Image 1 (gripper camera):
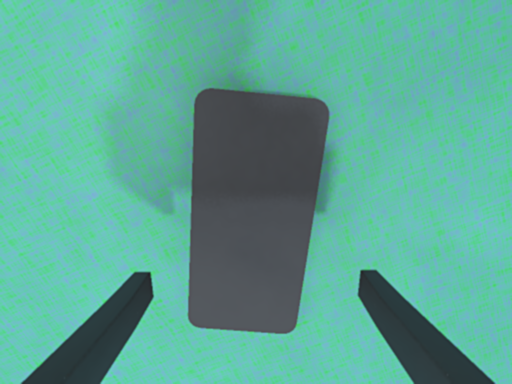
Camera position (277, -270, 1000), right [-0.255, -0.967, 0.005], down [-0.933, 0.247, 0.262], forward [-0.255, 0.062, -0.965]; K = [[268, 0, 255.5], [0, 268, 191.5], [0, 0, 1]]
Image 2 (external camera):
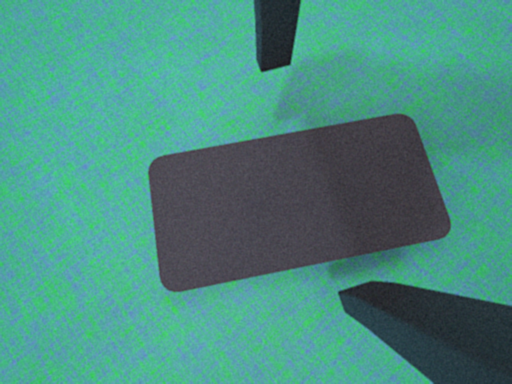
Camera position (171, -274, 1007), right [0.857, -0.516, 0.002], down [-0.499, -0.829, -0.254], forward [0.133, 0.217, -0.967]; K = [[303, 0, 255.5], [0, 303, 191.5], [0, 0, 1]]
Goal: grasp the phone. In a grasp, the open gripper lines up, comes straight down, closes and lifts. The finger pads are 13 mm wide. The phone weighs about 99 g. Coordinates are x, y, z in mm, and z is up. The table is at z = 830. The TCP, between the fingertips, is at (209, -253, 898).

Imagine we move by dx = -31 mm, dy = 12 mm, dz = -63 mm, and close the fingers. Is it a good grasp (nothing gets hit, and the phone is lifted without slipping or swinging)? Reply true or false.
true

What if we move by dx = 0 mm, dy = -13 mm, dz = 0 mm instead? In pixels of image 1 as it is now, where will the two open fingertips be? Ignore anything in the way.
(180, 278) and (388, 276)

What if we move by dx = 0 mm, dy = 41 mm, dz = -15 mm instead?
(85, 285) and (265, 284)

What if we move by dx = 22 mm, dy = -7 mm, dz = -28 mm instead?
(170, 213) and (345, 211)

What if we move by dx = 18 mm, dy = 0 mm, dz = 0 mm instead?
(137, 248) and (351, 246)
